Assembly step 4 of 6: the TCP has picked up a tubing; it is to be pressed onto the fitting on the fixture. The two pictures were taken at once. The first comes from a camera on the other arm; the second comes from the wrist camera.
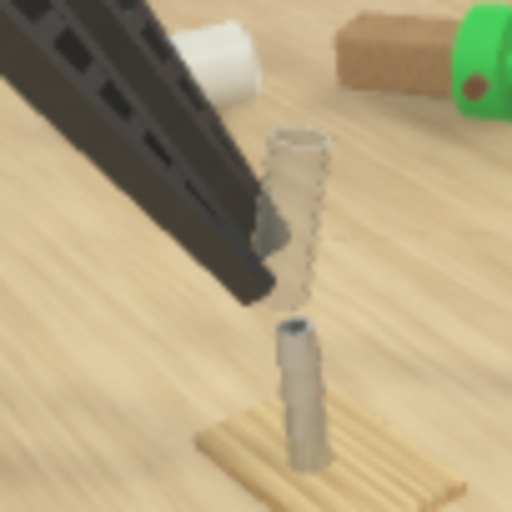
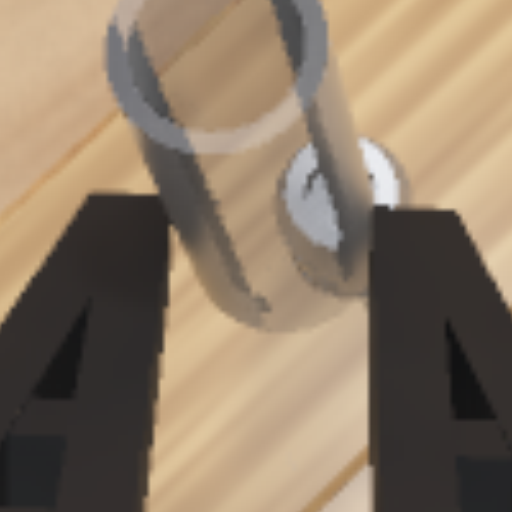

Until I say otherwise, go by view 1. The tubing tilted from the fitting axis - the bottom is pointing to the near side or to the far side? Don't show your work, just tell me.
near side
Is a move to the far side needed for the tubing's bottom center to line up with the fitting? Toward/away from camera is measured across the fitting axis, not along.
no
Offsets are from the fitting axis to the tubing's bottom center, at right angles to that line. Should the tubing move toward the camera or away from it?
toward
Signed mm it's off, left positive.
2 mm
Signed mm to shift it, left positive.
-2 mm
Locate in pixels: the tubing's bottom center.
[278, 296]
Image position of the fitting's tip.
[295, 326]
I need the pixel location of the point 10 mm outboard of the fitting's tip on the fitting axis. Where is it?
[289, 274]
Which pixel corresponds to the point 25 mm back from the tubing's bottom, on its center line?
[297, 160]
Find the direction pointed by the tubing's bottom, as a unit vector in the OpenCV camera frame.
[-0.15, 0.93, 0.33]
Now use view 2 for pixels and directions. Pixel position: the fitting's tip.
[341, 191]
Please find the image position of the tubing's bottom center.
[285, 237]
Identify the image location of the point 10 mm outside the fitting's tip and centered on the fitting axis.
[336, 172]
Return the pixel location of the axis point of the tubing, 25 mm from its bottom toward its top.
[227, 77]
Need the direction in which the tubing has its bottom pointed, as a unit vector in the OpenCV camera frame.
[0.12, 0.51, 0.85]
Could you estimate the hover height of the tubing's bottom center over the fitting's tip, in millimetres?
4 mm
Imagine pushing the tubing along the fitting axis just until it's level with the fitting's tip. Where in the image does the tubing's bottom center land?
[288, 244]
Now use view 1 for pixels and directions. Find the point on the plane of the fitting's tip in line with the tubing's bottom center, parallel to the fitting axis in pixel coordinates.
[280, 317]
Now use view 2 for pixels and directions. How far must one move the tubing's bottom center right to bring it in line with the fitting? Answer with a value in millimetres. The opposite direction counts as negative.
3
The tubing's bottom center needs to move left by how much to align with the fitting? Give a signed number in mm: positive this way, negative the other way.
-3
